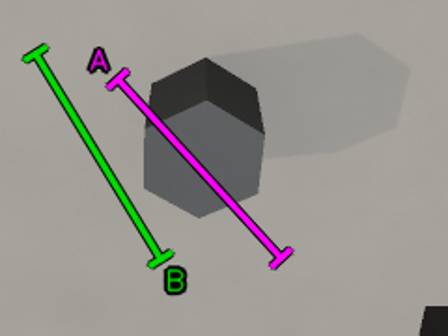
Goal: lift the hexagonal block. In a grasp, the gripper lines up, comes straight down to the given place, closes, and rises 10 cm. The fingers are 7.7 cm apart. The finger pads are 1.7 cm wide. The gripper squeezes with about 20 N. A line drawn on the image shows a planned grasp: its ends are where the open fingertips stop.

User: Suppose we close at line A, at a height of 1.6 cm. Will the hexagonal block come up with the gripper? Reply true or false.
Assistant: true
